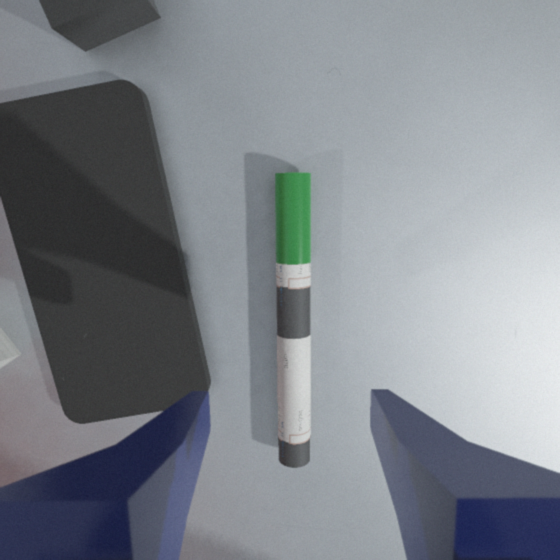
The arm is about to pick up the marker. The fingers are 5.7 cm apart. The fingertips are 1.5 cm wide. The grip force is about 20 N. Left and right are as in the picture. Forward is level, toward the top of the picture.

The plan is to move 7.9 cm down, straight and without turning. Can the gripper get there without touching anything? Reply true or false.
false

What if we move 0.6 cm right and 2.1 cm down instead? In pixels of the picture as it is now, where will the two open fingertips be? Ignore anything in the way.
(233, 385) and (376, 383)

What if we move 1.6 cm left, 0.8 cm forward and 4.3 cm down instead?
(189, 346) and (317, 345)
